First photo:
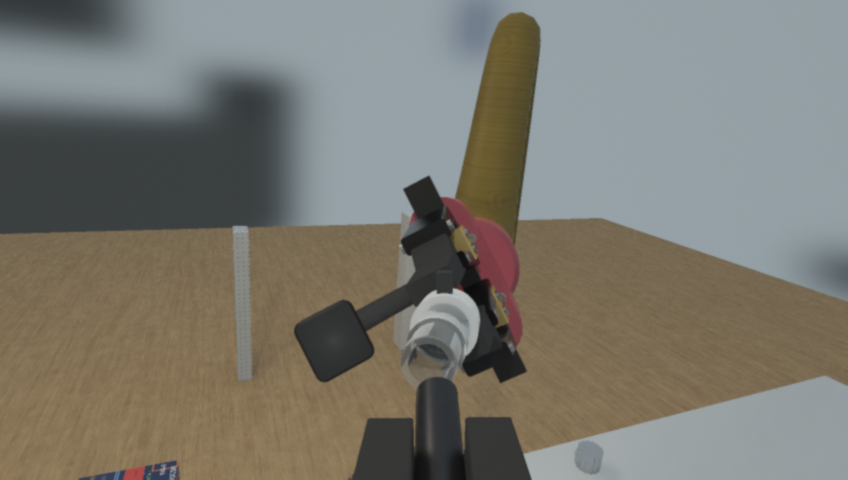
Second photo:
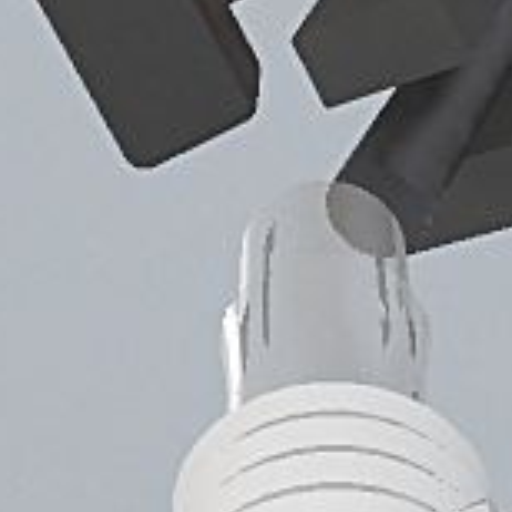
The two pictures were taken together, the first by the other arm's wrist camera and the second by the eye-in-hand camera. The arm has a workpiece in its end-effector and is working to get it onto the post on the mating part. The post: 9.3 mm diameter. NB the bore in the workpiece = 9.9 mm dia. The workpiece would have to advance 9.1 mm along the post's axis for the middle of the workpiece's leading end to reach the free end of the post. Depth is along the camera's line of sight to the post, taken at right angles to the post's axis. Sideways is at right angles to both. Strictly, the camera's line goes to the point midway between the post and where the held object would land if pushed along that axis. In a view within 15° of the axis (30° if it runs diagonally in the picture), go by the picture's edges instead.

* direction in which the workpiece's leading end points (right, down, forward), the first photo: [-0.15, 0.07, -0.99]
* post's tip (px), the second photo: (375, 211)
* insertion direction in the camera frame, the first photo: [0.00, 0.38, -0.92]
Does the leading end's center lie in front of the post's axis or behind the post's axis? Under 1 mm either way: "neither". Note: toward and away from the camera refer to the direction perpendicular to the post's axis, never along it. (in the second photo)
neither
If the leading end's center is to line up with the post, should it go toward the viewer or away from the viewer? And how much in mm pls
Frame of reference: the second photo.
0.2 mm away
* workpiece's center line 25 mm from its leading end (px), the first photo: (441, 335)
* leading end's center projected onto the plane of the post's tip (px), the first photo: (428, 390)
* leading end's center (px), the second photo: (323, 250)
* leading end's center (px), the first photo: (428, 364)
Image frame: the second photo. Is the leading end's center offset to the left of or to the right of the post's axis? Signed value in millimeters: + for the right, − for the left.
-2.0
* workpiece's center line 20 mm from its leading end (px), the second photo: (328, 399)
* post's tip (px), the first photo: (436, 393)
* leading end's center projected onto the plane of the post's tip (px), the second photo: (357, 197)
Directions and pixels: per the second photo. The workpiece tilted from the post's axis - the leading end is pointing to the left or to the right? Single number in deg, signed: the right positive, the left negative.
-17.7
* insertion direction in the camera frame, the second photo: [0.36, -0.37, 0.86]
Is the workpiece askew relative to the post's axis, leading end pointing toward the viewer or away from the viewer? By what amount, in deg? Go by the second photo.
10.0° away
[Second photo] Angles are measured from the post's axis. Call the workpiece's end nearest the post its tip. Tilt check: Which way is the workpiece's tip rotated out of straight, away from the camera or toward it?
The tip is rotated 10.0° away from the camera.
